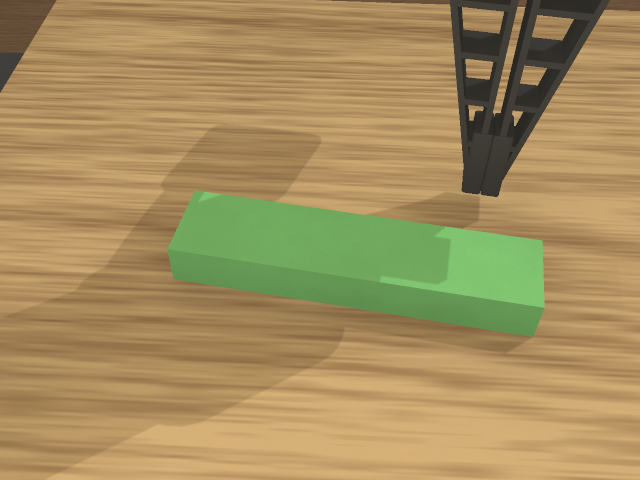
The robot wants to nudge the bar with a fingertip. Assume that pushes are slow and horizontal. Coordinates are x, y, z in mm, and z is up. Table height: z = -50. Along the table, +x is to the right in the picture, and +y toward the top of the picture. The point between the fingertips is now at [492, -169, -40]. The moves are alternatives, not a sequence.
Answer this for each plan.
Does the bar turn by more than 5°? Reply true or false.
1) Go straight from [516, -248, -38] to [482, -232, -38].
false
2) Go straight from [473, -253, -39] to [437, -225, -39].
false
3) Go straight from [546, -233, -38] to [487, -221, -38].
false
